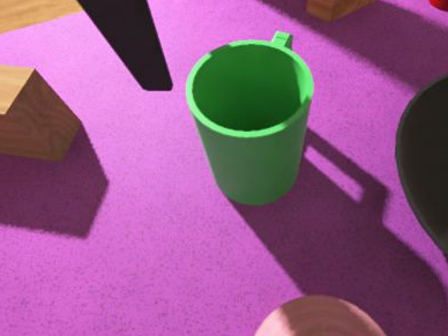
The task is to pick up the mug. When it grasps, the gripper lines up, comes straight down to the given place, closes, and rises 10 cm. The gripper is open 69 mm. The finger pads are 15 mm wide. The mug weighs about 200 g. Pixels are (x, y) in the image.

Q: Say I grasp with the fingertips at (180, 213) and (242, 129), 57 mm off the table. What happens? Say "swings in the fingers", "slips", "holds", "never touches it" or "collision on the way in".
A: holds
